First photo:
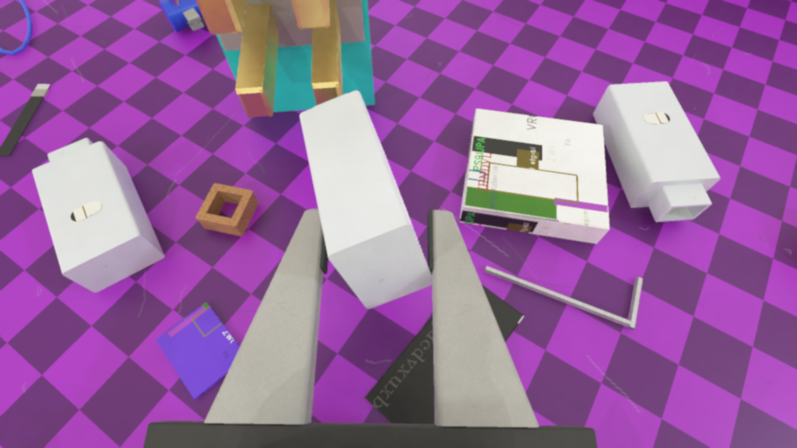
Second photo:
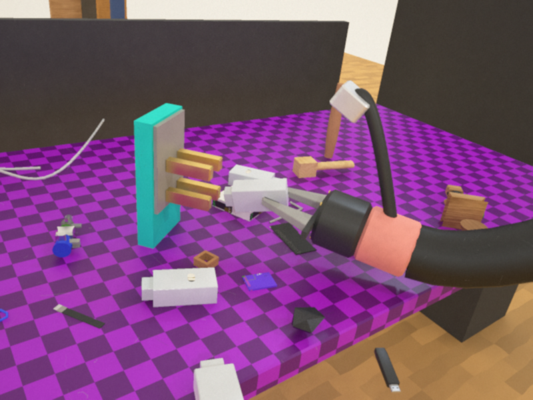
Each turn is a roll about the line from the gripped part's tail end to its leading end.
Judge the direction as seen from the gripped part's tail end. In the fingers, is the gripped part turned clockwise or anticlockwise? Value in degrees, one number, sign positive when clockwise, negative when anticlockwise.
-16
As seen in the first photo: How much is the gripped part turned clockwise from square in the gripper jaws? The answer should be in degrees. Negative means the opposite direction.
-16
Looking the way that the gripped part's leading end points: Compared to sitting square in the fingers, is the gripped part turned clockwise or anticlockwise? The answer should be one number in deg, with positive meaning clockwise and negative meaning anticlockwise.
-16
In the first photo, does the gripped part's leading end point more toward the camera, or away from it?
Away
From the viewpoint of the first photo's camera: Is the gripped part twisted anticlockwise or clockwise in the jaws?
Anticlockwise
